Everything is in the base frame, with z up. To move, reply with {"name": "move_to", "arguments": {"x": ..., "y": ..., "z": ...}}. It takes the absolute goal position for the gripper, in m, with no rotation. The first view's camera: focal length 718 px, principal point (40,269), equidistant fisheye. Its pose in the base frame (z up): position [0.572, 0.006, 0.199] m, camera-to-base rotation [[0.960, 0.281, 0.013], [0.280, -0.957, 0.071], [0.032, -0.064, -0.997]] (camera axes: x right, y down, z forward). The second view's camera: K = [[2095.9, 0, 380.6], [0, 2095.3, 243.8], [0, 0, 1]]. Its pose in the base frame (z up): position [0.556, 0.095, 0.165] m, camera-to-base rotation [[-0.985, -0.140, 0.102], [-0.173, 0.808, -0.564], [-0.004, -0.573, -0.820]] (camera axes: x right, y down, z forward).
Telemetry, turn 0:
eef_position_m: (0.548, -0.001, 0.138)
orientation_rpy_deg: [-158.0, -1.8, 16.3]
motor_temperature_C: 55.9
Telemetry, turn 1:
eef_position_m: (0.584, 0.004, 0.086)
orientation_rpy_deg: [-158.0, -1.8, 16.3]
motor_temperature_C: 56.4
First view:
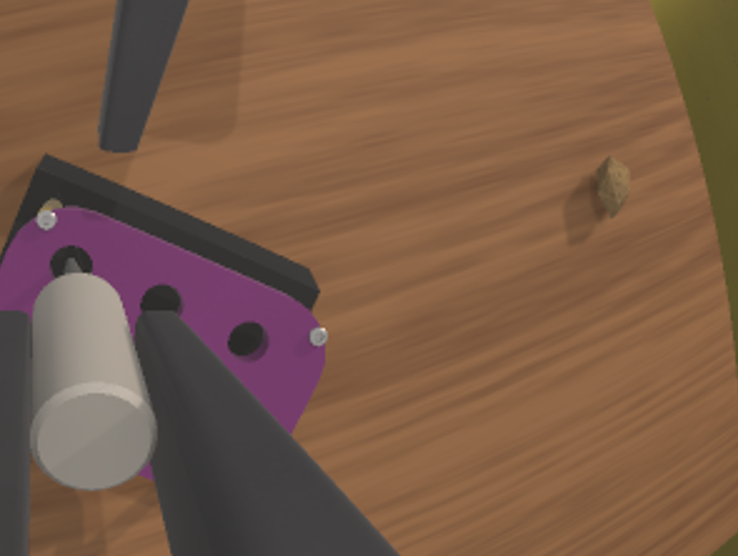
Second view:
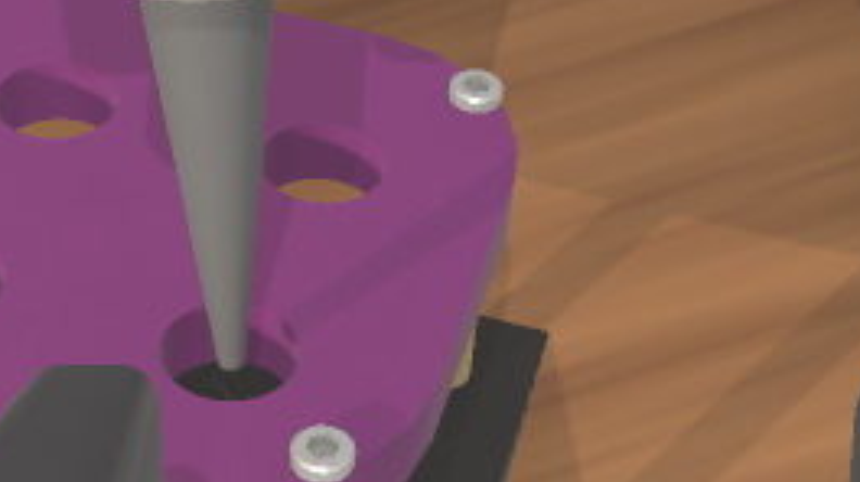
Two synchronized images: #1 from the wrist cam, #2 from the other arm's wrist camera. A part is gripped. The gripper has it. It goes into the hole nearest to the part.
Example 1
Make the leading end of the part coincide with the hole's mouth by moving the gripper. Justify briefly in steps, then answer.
Now at (0.584, 0.004, 0.086)
Move by (0.000, -0.001, -0.001)
x: 0.584 + 0.000 = 0.584
y: 0.004 - 0.001 = 0.003
z: 0.086 - 0.001 = 0.085
=> {"name": "move_to", "arguments": {"x": 0.584, "y": 0.003, "z": 0.085}}
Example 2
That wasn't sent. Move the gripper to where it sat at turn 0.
{"name": "move_to", "arguments": {"x": 0.548, "y": -0.001, "z": 0.138}}
